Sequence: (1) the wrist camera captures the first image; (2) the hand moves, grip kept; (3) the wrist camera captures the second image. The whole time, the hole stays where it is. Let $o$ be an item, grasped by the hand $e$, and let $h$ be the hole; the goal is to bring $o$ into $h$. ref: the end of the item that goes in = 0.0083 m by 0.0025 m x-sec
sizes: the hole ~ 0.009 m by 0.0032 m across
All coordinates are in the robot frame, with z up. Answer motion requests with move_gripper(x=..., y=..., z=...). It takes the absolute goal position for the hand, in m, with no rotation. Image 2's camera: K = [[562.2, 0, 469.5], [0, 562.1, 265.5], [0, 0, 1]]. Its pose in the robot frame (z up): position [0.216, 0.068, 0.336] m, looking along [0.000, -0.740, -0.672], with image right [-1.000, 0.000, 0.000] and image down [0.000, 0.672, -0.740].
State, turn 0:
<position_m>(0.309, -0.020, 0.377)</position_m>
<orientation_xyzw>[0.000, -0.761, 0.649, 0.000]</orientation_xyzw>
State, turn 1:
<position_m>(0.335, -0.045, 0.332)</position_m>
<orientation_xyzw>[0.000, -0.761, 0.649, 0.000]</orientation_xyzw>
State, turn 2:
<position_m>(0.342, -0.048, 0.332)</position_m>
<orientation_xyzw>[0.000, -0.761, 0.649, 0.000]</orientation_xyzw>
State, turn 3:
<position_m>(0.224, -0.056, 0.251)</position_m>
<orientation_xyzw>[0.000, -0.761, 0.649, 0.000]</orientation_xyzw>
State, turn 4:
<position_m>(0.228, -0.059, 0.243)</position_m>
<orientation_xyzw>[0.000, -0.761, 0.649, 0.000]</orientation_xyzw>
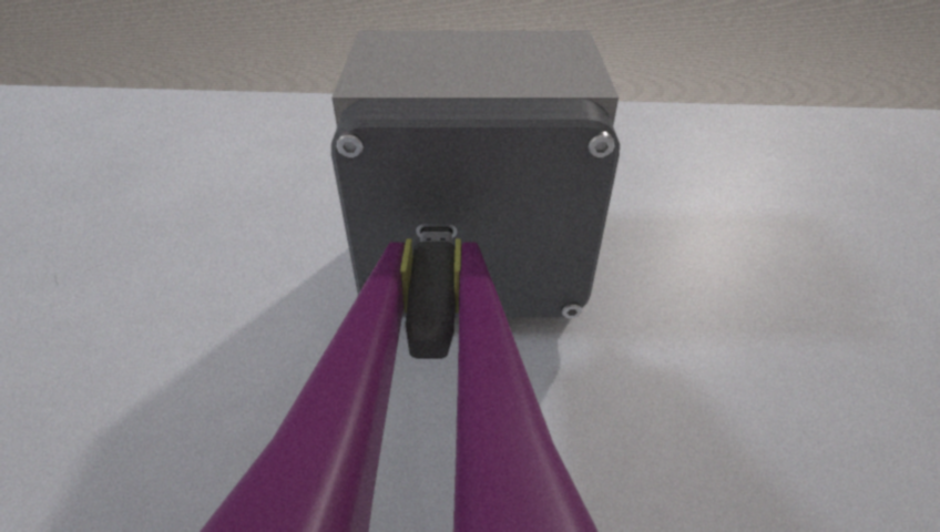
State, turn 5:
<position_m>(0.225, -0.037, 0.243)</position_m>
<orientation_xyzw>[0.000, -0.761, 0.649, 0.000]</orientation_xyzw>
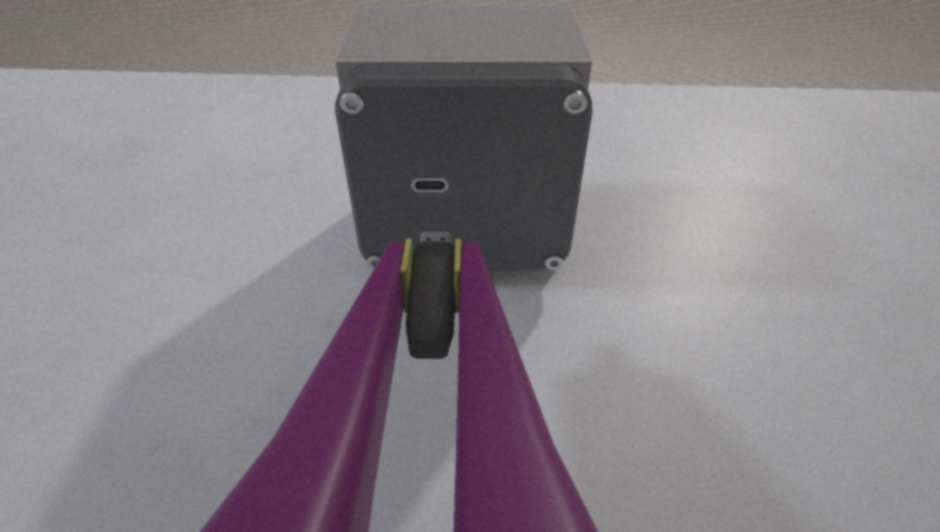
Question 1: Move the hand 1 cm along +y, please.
move_gripper(x=0.225, y=-0.027, z=0.243)

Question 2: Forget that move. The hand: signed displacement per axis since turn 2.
(-0.117, 0.011, -0.089)
